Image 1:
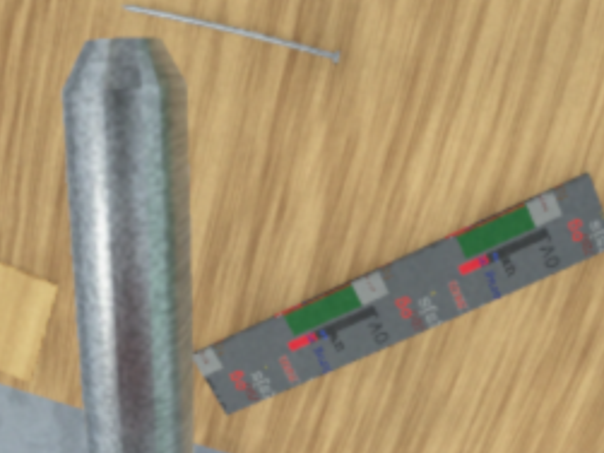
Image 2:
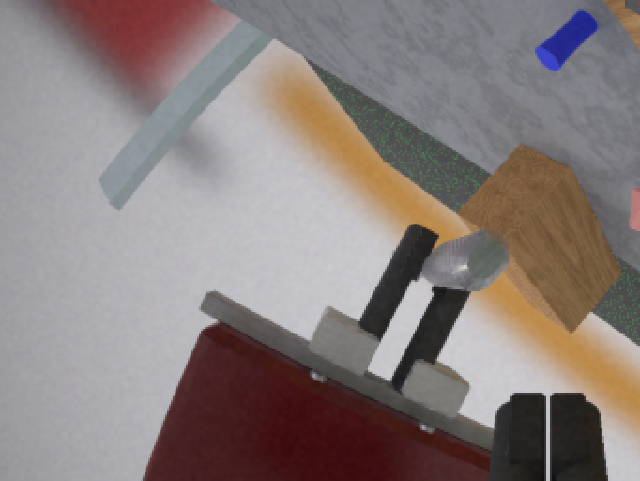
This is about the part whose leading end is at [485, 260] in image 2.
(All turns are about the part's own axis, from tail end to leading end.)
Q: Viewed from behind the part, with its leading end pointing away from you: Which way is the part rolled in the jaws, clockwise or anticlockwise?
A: anticlockwise
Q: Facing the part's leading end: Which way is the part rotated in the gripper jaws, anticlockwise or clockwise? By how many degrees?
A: clockwise, 14°
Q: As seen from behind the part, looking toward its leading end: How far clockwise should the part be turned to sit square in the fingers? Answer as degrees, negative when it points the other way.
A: 14
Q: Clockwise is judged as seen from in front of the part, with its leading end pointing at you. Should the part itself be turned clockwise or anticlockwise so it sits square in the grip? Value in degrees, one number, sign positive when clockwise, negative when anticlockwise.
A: -14
